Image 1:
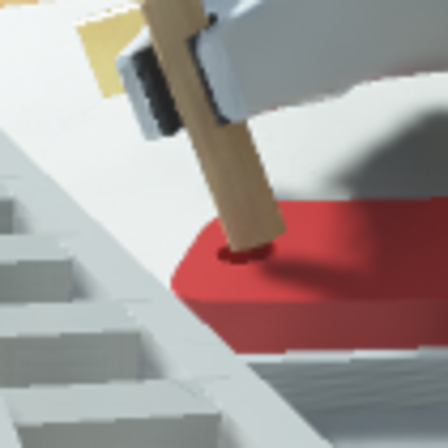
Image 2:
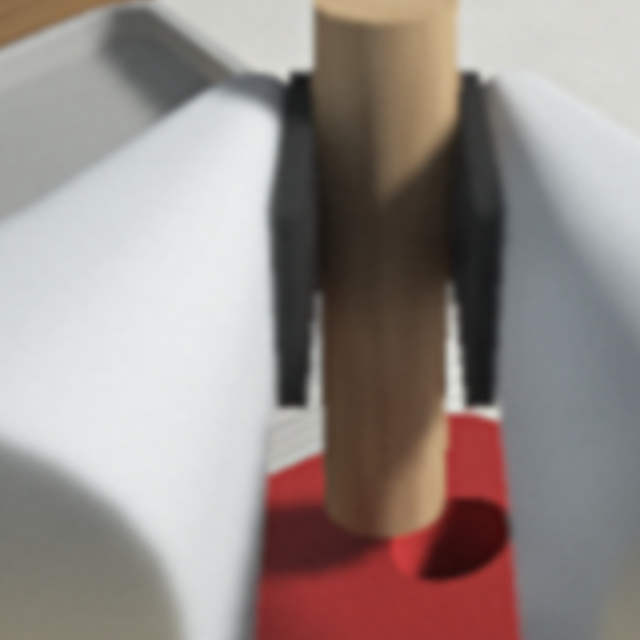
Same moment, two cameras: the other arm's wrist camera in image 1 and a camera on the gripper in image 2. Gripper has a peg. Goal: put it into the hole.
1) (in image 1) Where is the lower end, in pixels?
x=258, y=238
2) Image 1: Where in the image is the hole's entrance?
x=246, y=251
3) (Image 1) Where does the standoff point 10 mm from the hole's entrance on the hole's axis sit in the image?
x=237, y=190
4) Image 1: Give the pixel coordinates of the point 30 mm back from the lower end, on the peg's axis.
x=188, y=52
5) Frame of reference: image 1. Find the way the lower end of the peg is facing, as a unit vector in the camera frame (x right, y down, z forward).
[0.37, 0.92, 0.13]
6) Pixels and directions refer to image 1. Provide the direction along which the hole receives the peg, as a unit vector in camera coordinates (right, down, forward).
[0.19, 0.92, 0.35]
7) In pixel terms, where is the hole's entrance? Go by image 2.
x=452, y=537
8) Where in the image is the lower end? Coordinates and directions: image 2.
x=383, y=497
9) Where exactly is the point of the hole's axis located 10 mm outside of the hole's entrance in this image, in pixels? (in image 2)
x=417, y=438
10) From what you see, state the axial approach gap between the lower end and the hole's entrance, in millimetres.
4 mm
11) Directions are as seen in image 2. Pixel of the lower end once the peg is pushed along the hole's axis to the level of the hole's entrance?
x=396, y=530
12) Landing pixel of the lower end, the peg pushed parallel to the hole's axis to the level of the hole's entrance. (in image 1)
x=261, y=260
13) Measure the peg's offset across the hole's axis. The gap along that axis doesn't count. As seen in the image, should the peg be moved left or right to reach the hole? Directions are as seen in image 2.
Right
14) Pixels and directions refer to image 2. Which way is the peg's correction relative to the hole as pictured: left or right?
Right
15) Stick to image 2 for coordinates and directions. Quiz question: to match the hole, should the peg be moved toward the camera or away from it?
Toward it
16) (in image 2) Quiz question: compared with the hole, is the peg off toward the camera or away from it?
Away from it
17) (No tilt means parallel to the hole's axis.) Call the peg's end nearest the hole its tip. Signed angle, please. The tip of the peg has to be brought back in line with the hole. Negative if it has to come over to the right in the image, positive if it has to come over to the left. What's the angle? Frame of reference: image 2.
-16°
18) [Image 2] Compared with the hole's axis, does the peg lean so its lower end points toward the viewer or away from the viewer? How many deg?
away, 4°
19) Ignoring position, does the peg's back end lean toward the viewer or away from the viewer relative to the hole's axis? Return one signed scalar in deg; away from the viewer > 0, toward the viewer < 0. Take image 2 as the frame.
-4
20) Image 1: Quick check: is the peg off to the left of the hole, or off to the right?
It's off to the right.
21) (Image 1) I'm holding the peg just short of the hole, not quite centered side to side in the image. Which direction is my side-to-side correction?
Leftward.
